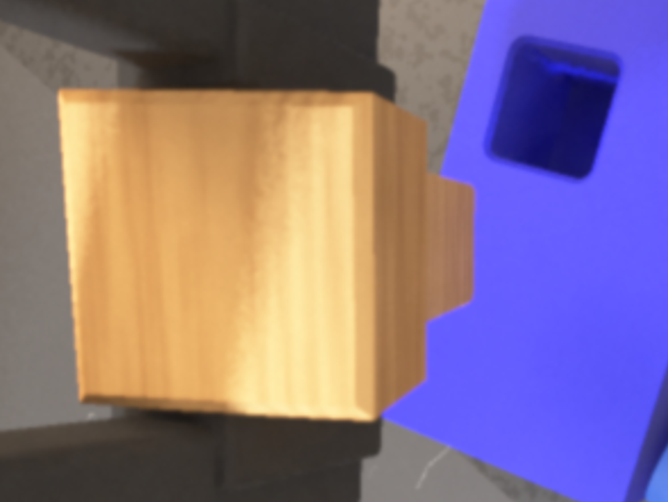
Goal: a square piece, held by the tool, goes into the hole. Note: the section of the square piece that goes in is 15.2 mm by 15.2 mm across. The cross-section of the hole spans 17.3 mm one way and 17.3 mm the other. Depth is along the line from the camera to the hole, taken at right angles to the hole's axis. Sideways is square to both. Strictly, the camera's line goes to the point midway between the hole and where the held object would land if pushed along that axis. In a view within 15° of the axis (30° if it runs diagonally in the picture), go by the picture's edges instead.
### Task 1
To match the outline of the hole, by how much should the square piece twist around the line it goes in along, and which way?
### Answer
Clockwise, 14°.
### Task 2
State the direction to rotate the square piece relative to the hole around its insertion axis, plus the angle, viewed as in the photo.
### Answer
clockwise, 14°
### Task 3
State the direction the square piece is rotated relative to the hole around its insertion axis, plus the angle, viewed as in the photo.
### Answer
counterclockwise, 14°
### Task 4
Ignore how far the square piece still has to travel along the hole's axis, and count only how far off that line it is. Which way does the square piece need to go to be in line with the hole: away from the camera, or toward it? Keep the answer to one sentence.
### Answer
It needs to go toward the camera.
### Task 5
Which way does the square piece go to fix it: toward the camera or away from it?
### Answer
Toward the camera, 1 mm.
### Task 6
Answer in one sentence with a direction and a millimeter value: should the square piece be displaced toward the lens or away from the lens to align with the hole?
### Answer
It should be displaced 1 mm toward the lens.
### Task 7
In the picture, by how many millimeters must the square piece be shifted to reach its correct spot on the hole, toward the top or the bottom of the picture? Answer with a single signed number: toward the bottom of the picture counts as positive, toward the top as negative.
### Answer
-23 mm
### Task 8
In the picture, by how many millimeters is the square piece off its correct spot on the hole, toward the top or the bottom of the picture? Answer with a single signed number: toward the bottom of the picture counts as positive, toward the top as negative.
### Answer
+23 mm
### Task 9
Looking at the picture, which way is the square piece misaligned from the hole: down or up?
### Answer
Down
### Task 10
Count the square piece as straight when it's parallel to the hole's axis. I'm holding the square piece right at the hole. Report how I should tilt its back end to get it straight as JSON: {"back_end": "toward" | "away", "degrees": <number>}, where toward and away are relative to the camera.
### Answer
{"back_end": "away", "degrees": 18}
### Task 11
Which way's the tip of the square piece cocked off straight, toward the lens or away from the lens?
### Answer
Away
